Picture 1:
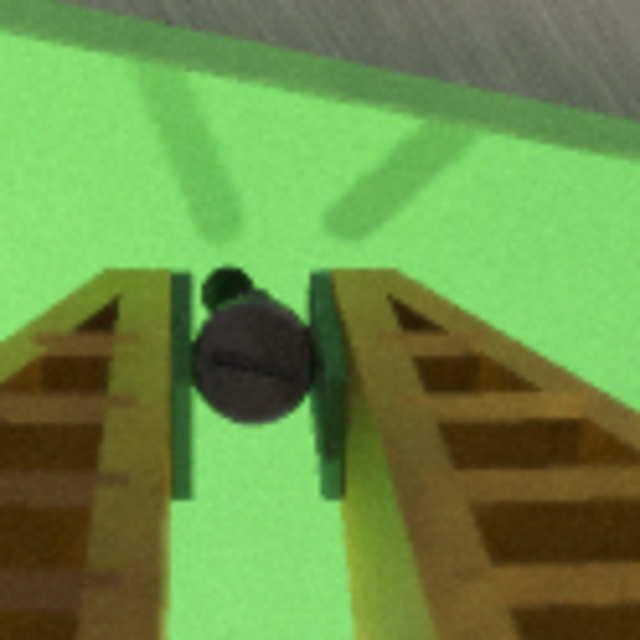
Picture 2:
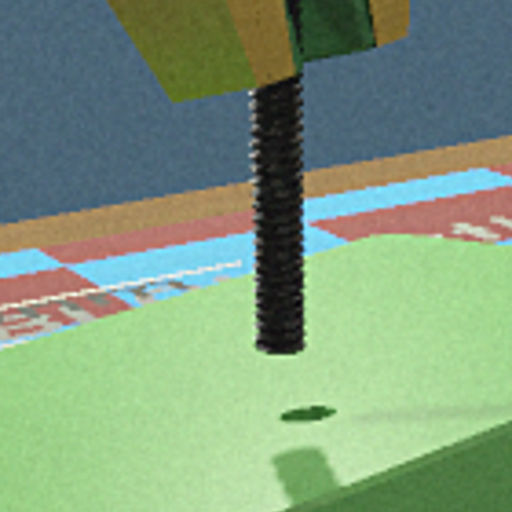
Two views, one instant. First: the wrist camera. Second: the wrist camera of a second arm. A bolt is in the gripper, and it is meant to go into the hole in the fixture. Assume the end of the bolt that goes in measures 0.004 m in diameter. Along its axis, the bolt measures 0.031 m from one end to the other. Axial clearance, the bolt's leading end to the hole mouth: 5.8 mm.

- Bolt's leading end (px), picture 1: (254, 313)
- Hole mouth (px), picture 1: (228, 293)
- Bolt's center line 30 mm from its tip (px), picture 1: (253, 362)
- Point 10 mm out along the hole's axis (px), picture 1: (228, 327)
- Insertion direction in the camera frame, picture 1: [0.02, -0.13, 0.99]
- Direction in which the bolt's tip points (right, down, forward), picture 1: [0.04, 0.03, 1.00]
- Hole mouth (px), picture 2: (307, 414)
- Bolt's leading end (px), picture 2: (280, 347)
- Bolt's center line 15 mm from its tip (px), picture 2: (277, 148)
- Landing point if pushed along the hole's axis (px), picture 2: (292, 421)
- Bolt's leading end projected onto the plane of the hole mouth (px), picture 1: (253, 294)
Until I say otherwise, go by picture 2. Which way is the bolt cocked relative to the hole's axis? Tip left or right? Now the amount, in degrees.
Left, 8°
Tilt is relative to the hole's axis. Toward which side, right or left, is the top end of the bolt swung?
right
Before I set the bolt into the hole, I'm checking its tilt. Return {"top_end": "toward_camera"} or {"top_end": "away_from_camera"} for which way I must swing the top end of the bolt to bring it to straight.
{"top_end": "away_from_camera"}
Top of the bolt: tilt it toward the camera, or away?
Away
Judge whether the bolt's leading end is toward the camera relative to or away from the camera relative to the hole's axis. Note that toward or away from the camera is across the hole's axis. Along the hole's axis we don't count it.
Toward
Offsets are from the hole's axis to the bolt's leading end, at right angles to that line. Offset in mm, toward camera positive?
1 mm
